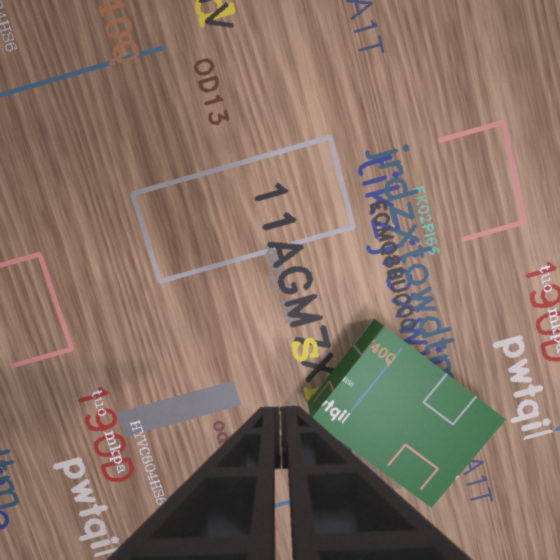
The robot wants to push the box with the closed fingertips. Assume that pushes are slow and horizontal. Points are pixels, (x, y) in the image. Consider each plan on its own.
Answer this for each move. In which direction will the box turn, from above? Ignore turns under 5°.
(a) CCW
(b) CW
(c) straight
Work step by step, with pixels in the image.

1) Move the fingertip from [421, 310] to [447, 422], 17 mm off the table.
Center of mass: [402, 410]
Looking along the push, its line passes 22 mm left of the center of mass.
Pushing on the left turns it clockwise.
Answer: b

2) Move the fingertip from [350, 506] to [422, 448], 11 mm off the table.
Center of mass: [402, 410]
Looking along the push, its line passes 26 mm right of the center of mass.
Pushing on the right turns it counterclockwise.
Answer: a

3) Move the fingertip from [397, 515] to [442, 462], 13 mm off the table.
Center of mass: [402, 410]
Looking along the push, its line passes 36 mm right of the center of mass.
Pushing on the right turns it counterclockwise.
Answer: a

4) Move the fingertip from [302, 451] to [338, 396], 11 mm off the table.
Center of mass: [402, 410]
Looking along the push, its line passes 36 mm left of the center of mass.
Pushing on the left turns it clockwise.
Answer: b

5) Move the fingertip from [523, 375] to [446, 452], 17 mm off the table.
Center of mass: [402, 410]
Looking along the push, its line passes 32 mm left of the center of mass.
Pushing on the left turns it clockwise.
Answer: b

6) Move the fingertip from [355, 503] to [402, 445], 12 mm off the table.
Center of mass: [402, 410]
Looking along the push, its line passes 13 mm right of the center of mass.
Pushing on the right turns it counterclockwise.
Answer: a

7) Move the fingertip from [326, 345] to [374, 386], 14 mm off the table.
Center of mass: [402, 410]
The line of the push goes through the center of mass.
That leaves almost no lever to turn it.
Answer: c

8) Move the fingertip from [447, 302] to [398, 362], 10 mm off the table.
Center of mass: [402, 410]
Looking along the push, its line passes 19 mm right of the center of mass.
Pushing on the right turns it counterclockwise.
Answer: a
